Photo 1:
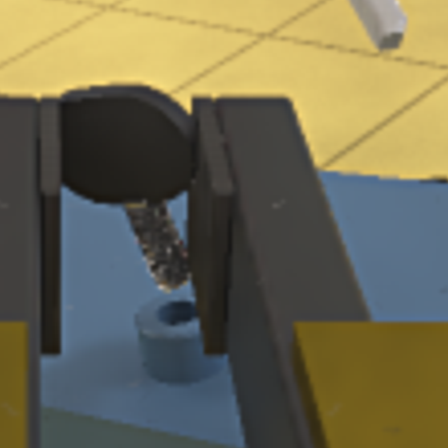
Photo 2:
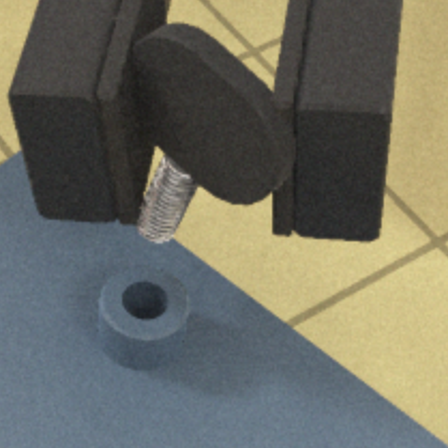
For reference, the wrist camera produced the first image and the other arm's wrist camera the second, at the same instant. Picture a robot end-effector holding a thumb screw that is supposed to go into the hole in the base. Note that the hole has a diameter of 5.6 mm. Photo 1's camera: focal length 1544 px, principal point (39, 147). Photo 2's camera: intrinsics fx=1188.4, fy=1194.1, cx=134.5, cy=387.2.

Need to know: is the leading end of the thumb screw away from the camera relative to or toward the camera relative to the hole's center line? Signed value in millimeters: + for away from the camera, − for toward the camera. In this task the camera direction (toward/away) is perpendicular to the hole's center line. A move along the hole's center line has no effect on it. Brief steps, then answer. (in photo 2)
Photo 2: bottom at (154, 226), hole at (145, 300)
Photo 1: bottom at (175, 279), hole at (178, 312)
Let g be the gap along the axis, d the offset away from photo 2's camera, and s the offset to the right in photo 2
s ≈ -0.1 mm
In photo 2 it looks 8.5 mm out along the axis: 0.59 g + 0.81 d = 8.5
In photo 1 it looks 3.9 mm out along the axis: 0.85 g - 0.53 d - 0.03 s = 3.9
Solving: g = 7.7 mm, d = 4.9 mm
Answer: 4.9
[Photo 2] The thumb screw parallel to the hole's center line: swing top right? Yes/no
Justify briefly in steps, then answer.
Bottom at (154, 226)
20 mm back along its center line: (210, 109)
If it were straight, that would be at (171, 99)
The difference has a component of 39.8 px right
At about 9.91 px/mm, that's 39.8 / 9.91 = 4.0 mm
Its top leans asin(4.0 / 20) = 12° that way, so its bottom points left
Answer: no
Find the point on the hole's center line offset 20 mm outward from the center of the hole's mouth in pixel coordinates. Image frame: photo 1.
(154, 169)
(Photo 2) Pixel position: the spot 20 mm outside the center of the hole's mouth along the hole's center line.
(160, 188)
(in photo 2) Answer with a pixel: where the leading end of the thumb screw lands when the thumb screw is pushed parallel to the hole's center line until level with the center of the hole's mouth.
(149, 266)
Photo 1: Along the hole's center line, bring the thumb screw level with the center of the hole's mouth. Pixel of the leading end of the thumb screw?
(185, 333)
